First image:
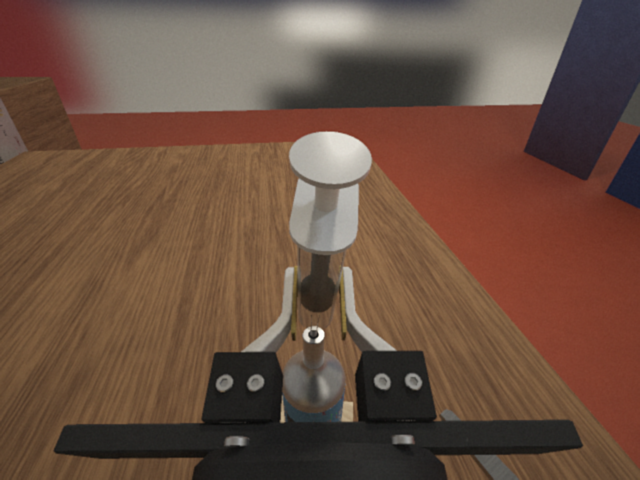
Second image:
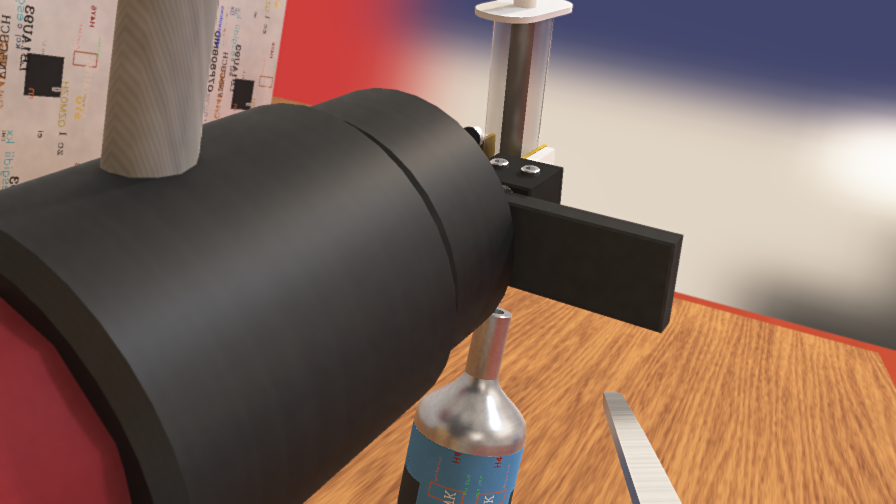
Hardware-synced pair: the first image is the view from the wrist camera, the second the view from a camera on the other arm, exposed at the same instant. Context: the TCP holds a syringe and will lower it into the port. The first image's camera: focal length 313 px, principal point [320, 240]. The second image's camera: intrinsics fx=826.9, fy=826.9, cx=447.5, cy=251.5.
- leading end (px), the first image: [313, 333]
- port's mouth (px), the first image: [313, 334]
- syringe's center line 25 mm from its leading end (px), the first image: [315, 311]
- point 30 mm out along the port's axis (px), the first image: [313, 289]
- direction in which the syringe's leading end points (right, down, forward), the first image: [-0.05, 0.61, 0.79]
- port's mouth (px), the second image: [495, 310]
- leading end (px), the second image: [494, 305]
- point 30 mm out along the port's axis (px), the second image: [515, 216]
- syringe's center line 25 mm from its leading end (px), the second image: [502, 232]
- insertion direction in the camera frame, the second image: [-0.19, 0.96, 0.20]
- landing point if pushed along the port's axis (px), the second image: [493, 311]
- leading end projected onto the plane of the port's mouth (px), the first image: [313, 336]
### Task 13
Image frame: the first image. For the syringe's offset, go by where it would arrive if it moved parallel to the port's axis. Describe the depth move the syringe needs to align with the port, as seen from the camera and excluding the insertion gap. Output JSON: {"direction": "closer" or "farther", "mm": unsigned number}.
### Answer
{"direction": "farther", "mm": 1}
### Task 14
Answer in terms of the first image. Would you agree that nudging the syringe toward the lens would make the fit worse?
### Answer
Yes
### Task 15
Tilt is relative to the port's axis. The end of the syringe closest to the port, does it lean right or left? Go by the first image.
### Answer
It leans left.
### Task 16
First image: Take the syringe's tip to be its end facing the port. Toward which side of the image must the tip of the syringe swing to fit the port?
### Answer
Right
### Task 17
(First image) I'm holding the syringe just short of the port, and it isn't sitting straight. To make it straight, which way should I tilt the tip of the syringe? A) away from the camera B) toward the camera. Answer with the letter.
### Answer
B
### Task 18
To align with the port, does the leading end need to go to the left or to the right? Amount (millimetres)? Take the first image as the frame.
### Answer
0 mm
